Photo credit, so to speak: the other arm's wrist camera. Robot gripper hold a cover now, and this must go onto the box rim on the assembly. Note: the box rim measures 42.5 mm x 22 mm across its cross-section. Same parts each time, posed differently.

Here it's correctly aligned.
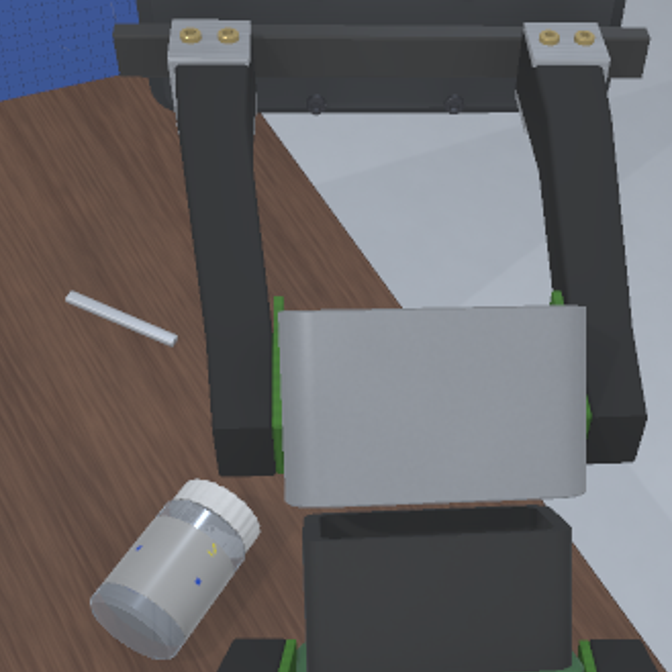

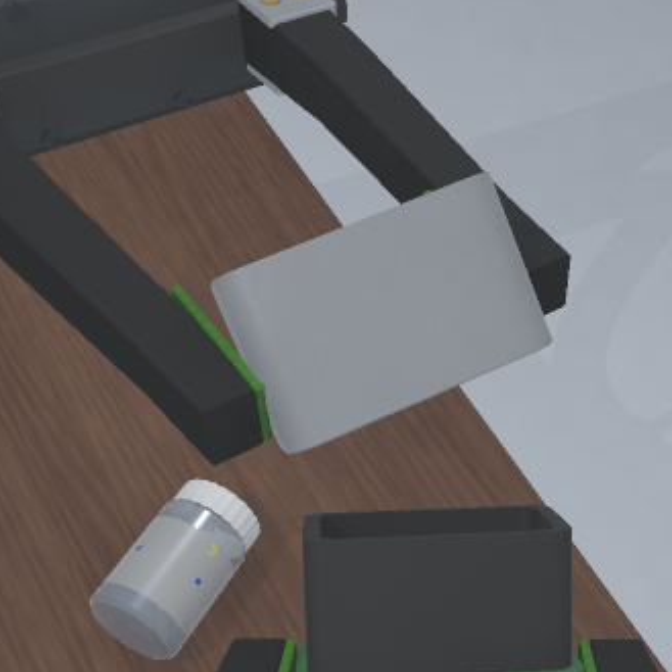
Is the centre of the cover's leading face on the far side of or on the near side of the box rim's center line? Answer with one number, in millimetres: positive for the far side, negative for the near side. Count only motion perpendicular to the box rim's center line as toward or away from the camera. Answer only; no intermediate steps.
7.2
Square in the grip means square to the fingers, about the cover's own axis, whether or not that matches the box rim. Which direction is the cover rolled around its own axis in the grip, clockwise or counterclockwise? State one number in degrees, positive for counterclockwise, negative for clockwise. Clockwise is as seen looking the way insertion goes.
-14
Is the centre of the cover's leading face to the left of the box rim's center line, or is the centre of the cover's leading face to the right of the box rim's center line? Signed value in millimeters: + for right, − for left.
-3.0
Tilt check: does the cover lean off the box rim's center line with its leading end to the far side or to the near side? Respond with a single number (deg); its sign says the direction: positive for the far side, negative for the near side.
2
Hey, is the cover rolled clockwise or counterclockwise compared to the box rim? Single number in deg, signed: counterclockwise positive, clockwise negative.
7
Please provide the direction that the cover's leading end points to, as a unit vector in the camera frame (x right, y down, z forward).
[0.37, 0.91, 0.16]

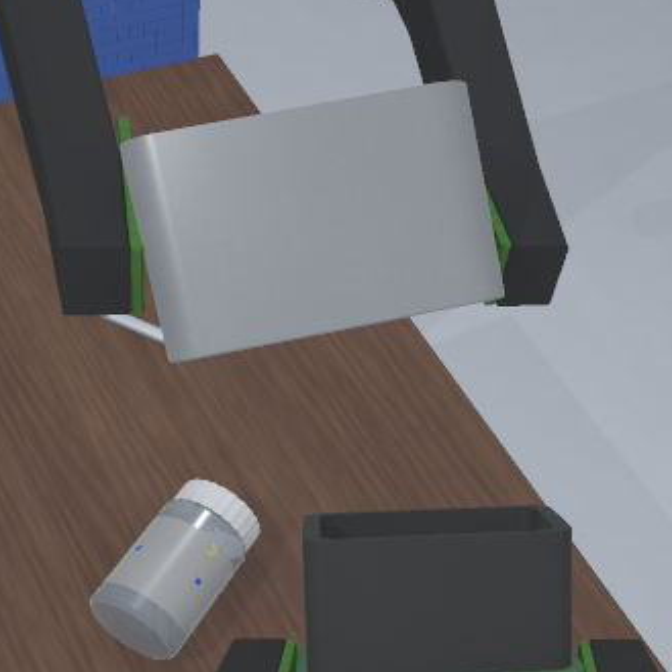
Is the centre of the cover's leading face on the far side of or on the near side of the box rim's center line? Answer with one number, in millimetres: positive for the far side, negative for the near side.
-15.6
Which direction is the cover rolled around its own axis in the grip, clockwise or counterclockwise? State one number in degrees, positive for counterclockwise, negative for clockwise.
-12
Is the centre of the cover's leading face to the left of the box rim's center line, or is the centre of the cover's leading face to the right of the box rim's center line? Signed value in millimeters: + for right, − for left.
-13.8
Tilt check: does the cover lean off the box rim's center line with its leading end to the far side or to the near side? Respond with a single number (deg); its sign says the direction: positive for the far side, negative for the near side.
0
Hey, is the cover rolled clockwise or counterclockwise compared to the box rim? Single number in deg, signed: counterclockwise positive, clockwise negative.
0
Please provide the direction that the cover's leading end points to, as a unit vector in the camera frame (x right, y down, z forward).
[0.19, 0.97, 0.14]

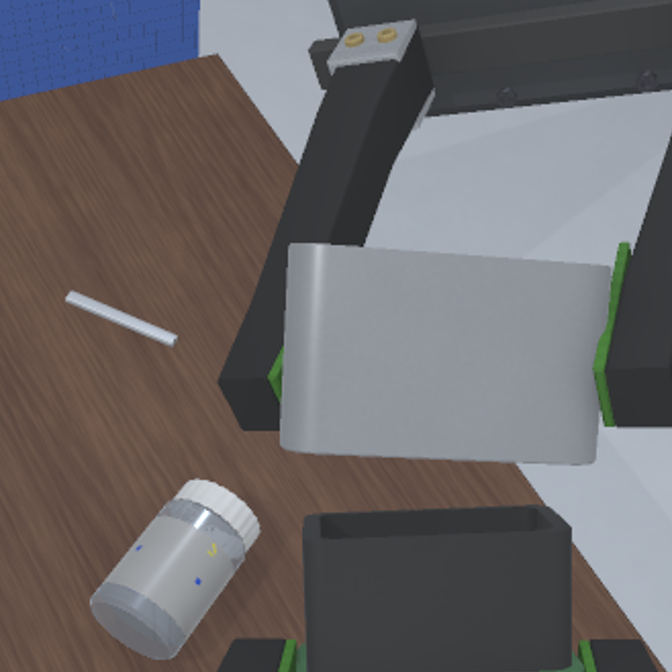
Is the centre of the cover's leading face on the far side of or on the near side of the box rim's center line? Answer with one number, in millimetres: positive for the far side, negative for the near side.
-7.7
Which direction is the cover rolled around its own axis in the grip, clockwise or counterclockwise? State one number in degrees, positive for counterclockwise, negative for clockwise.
28
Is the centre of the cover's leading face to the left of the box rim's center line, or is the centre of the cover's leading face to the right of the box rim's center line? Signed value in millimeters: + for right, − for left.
0.2
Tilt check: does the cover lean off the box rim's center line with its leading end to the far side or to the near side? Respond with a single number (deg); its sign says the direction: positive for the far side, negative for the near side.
0
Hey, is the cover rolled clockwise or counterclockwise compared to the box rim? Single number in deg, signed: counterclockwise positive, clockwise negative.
3
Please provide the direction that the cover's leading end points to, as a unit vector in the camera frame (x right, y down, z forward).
[-0.07, 0.99, 0.13]

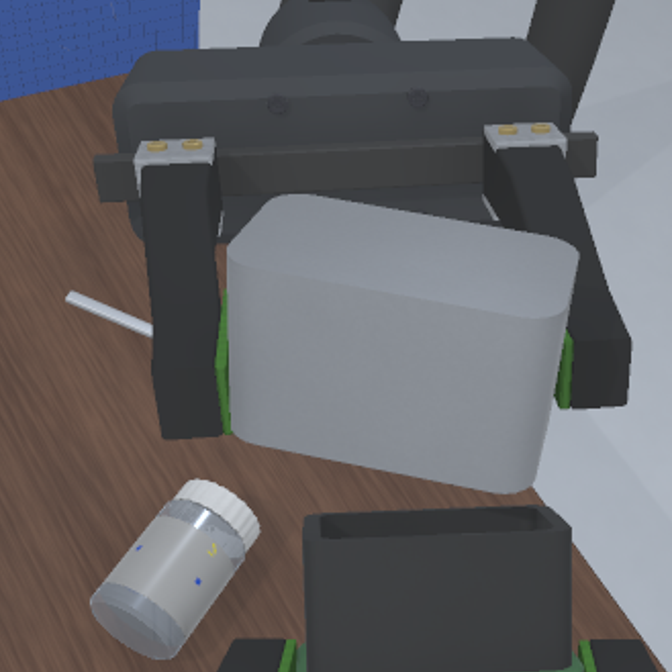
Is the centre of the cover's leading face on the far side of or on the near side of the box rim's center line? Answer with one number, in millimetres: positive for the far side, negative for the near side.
-5.7
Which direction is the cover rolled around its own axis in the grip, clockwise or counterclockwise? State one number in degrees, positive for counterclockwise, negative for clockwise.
-19
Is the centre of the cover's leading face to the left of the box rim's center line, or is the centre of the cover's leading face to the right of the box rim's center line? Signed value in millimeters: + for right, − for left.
-5.9
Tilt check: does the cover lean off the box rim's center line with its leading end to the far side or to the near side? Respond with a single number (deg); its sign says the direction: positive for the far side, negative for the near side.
28
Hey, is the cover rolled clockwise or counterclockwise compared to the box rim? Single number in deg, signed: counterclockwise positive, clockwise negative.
-17
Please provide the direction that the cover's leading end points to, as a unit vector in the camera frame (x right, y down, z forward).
[-0.10, 0.81, 0.57]

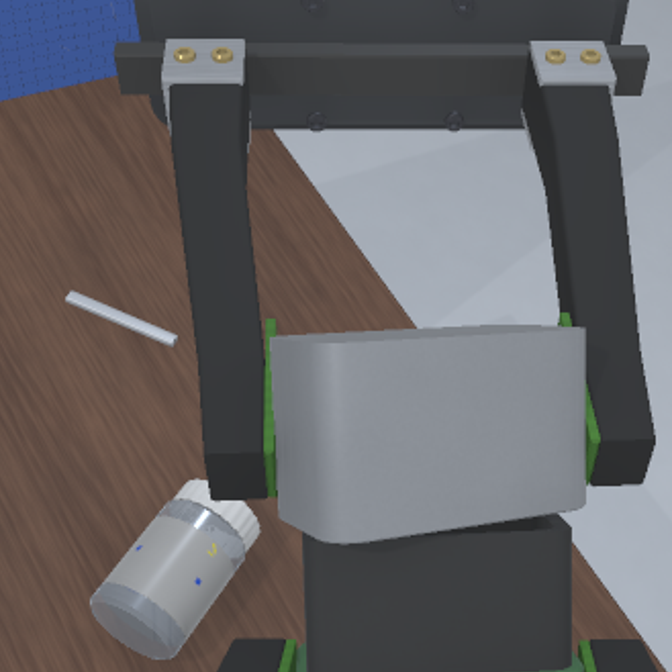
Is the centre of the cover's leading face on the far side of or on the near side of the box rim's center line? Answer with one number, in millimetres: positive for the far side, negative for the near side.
0.1
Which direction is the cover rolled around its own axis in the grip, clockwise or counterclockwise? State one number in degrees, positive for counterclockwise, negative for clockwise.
22
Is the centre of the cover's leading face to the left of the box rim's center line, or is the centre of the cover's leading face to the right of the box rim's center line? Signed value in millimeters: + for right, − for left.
0.1
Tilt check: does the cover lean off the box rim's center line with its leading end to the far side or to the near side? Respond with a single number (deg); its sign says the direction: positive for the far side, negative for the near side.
1
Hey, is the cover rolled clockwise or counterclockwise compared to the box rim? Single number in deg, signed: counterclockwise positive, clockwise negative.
22
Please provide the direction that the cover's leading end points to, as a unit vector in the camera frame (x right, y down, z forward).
[0.03, 0.99, 0.15]

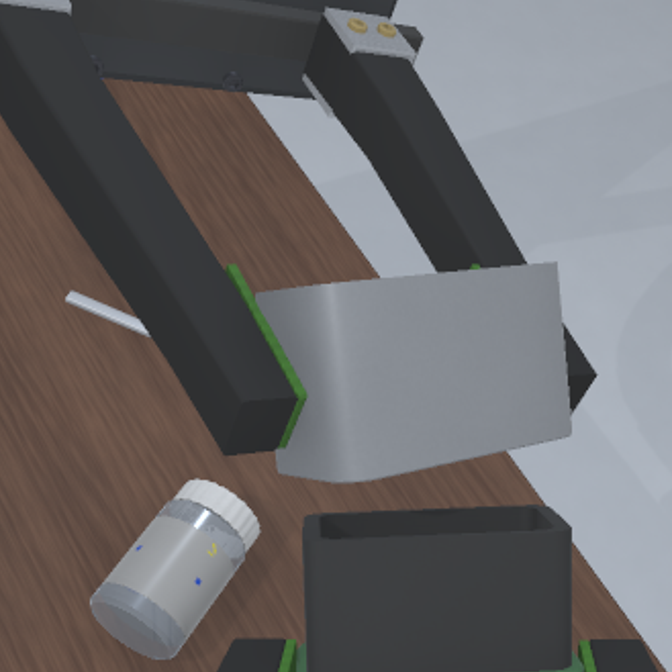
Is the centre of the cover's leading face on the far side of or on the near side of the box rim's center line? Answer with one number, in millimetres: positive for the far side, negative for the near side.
4.8
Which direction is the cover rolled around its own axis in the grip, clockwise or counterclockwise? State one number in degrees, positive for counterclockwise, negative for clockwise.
0
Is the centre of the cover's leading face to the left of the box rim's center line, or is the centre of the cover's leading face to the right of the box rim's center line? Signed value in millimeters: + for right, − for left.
-0.6
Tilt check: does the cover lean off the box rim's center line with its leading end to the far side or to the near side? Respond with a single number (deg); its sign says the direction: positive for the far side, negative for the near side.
0
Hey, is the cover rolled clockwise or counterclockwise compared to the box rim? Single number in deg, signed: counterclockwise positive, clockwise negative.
30
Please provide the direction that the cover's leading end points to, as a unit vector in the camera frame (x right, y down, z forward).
[0.10, 0.98, 0.14]
